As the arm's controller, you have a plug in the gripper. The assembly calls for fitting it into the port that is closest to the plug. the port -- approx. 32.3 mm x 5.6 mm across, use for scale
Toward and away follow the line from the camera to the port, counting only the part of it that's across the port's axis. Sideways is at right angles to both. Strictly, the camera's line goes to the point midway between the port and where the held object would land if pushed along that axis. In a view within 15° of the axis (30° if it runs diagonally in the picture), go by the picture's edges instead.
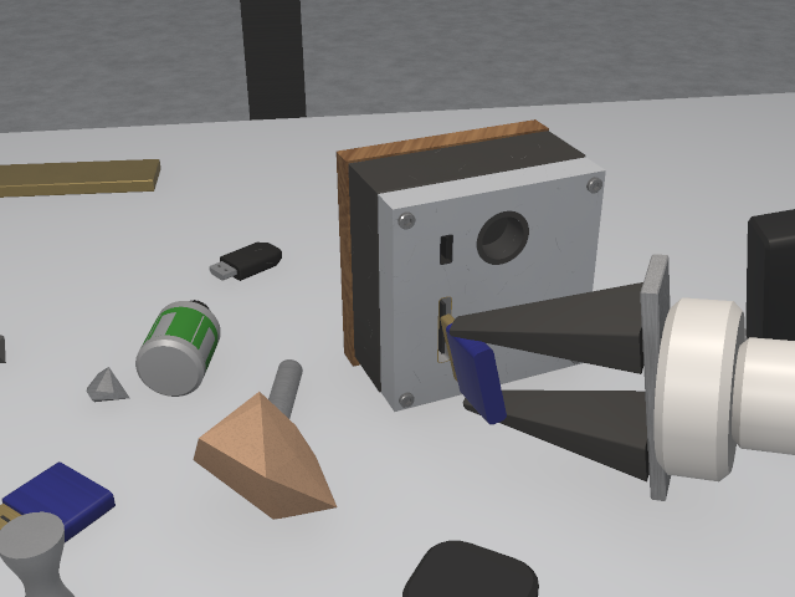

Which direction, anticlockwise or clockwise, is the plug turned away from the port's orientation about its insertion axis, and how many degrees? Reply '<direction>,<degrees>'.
anticlockwise,11
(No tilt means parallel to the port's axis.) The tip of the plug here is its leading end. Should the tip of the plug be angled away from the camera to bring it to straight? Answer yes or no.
no
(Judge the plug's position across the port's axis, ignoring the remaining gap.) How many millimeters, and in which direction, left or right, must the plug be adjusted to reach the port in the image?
2.1 mm, right
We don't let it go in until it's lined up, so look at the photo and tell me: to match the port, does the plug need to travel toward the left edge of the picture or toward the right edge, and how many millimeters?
Toward the right edge, 2.1 mm
